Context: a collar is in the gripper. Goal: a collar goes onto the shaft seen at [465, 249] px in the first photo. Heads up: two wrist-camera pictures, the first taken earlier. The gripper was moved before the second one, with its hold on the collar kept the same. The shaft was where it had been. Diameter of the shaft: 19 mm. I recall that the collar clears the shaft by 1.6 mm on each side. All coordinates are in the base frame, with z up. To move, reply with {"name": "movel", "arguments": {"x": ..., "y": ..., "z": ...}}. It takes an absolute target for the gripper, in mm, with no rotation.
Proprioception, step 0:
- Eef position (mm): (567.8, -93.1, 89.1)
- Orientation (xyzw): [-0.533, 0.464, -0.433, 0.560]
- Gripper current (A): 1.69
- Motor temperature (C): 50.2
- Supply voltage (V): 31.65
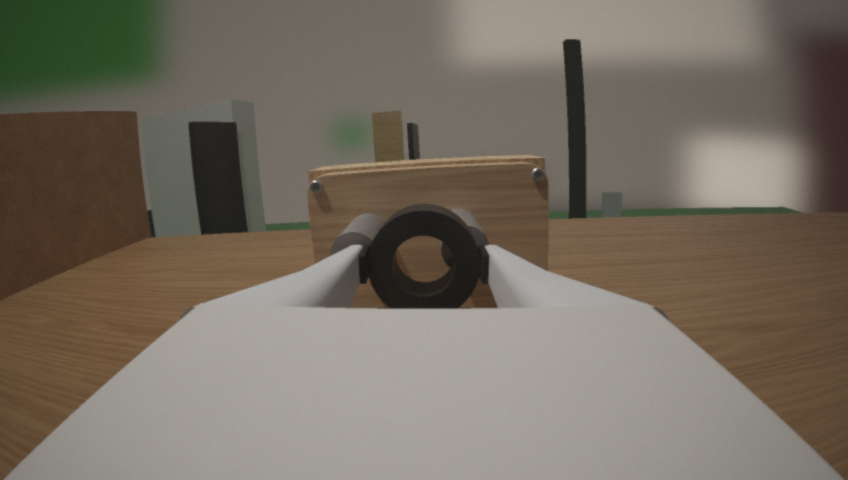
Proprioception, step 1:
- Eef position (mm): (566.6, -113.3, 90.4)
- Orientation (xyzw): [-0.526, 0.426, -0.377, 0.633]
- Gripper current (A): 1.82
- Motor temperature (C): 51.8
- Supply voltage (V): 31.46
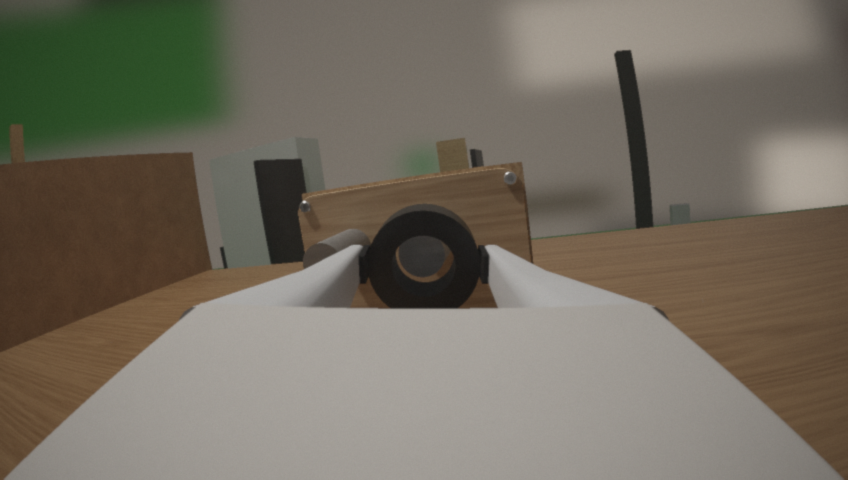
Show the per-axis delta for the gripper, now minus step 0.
(-1.2, -20.2, 1.3)
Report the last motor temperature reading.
51.8 C
